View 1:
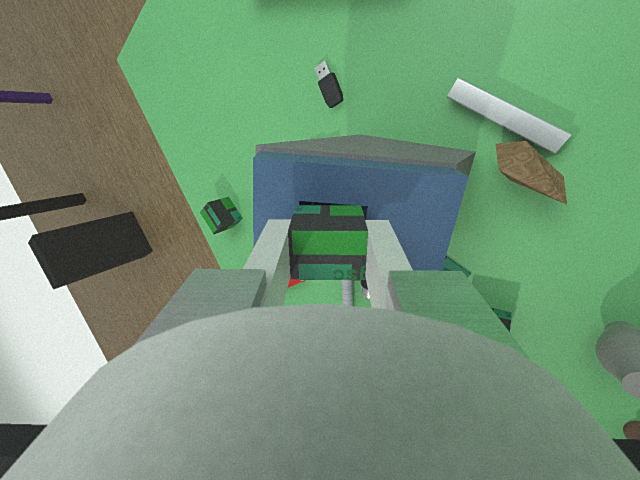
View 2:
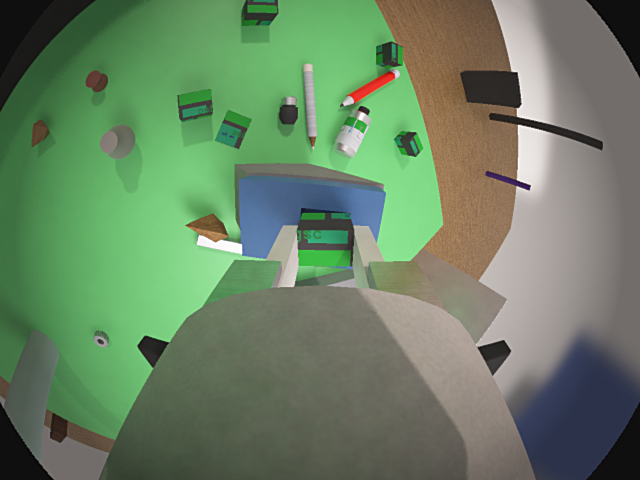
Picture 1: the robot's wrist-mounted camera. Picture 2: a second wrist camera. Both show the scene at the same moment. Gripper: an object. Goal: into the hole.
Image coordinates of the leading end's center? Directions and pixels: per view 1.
[328, 227]
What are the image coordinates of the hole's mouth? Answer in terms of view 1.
[331, 227]
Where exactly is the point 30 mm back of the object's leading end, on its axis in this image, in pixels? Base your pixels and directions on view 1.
[327, 252]
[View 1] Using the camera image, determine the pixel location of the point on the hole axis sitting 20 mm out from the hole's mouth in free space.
[333, 243]
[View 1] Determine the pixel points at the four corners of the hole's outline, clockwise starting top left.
[299, 200], [368, 206], [360, 251], [296, 247]
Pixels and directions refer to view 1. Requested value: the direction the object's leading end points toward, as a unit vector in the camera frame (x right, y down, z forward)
[0.03, -0.41, 0.91]
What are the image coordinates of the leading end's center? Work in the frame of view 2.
[325, 228]
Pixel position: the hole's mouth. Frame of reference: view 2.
[323, 227]
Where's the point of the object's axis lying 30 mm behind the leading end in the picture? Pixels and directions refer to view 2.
[325, 246]
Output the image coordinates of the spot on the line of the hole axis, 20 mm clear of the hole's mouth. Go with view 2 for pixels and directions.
[322, 238]
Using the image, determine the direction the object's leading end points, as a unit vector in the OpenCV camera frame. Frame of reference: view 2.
[0.03, -0.41, 0.91]
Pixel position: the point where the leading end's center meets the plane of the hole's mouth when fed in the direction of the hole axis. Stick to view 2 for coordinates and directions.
[326, 228]
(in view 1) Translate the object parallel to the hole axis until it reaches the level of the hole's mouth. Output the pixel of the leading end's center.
[328, 226]
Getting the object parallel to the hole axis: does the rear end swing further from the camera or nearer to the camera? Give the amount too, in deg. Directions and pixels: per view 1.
further, 0.9 deg
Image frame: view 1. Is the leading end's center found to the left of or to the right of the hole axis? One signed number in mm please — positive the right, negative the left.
-2
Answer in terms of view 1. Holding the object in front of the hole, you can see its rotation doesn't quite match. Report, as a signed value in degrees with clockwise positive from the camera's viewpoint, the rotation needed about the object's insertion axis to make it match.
+5.5 degrees
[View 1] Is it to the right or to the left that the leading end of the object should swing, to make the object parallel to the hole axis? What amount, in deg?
left, 2.6 deg
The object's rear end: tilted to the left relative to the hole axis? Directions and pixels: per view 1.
yes
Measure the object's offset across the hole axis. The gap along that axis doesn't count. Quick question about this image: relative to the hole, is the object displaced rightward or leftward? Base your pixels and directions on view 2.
It's displaced rightward.
